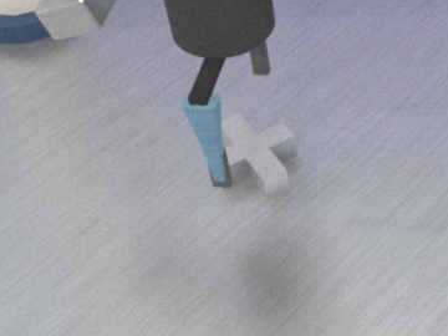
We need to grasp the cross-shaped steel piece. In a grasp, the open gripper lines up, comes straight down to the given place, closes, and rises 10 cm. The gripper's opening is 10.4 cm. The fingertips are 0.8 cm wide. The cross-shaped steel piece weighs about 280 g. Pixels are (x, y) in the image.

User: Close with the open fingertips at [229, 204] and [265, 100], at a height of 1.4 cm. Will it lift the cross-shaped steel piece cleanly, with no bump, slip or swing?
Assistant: Yes
